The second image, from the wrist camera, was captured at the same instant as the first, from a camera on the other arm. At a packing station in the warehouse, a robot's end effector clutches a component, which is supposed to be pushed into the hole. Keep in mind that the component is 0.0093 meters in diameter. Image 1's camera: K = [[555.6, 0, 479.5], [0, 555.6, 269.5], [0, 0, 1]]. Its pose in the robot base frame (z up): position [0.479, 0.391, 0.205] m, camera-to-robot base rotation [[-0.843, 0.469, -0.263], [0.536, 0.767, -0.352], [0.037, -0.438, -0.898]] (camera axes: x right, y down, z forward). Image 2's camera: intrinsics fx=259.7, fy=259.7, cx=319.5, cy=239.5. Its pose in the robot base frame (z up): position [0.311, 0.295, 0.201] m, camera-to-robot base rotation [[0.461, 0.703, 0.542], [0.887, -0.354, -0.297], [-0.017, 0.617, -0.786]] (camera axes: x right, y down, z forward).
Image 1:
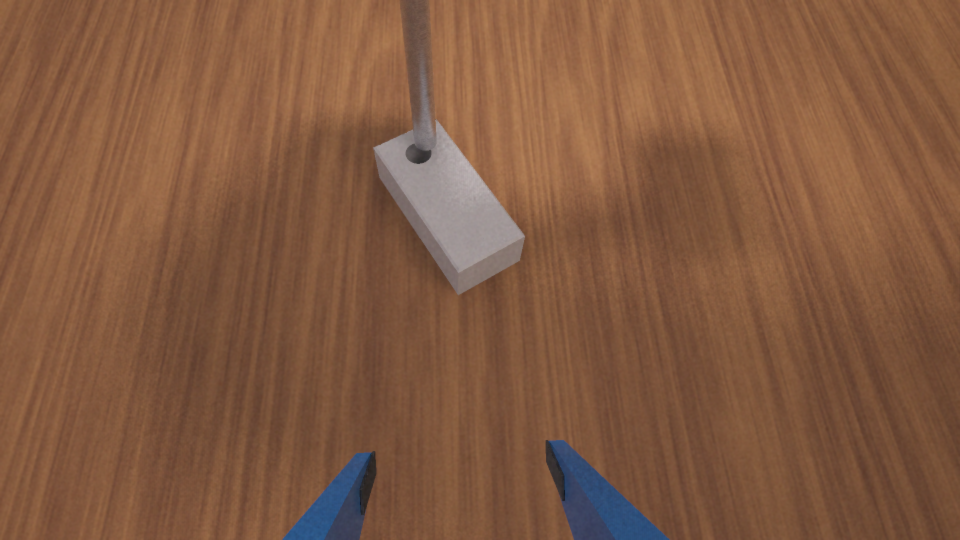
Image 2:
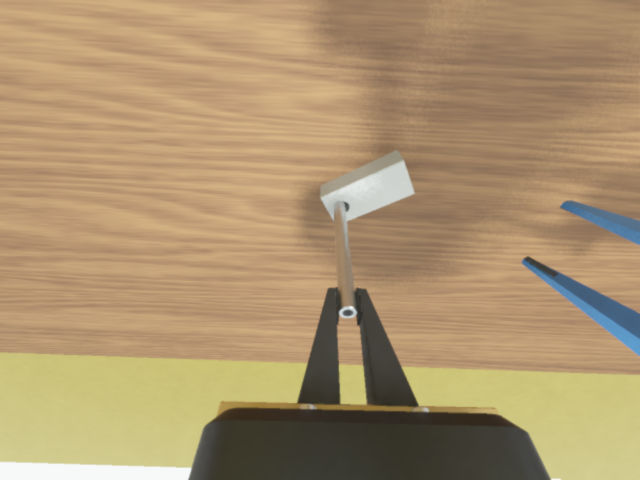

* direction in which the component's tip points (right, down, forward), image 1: [-0.04, 0.44, 0.90]
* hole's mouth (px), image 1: [418, 153]
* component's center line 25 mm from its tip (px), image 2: [340, 223]
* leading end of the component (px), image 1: [425, 141]
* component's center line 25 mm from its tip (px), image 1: [422, 98]
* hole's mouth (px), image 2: [343, 207]
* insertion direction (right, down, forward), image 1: [-0.04, 0.44, 0.90]
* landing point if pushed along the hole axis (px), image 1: [425, 146]
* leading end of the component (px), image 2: [339, 205]

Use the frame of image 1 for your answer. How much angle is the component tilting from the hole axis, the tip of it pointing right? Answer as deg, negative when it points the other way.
0

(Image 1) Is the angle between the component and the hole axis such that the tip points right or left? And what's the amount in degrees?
0 degrees

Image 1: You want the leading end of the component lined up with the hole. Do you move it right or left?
left

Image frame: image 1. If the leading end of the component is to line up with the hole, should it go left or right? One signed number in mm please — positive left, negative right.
3

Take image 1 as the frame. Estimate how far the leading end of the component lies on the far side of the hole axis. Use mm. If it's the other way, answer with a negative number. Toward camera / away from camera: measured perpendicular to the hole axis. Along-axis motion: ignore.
3

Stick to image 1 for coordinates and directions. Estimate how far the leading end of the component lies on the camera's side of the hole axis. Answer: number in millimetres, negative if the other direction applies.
-3
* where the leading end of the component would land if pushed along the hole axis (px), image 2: [339, 204]

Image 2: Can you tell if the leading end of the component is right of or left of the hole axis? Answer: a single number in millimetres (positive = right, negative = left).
-3

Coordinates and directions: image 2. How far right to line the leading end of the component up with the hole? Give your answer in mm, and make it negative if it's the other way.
3
